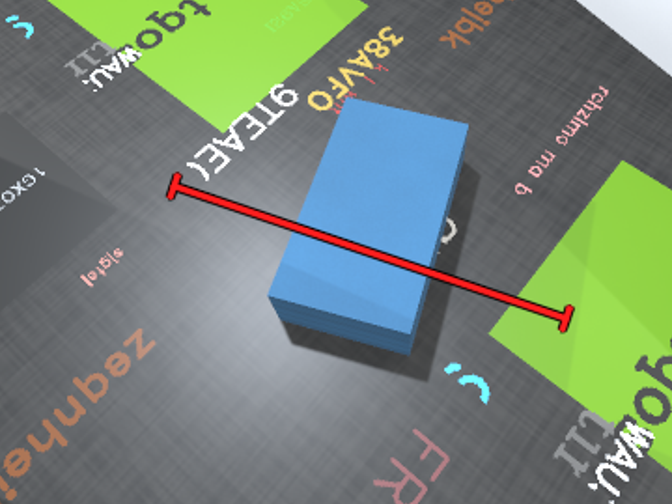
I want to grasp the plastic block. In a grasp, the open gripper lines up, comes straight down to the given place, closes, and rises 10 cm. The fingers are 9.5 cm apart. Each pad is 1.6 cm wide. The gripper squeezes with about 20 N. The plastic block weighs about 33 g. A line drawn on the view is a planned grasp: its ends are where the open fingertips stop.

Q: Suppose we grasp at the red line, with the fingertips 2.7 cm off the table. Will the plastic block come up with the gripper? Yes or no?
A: No
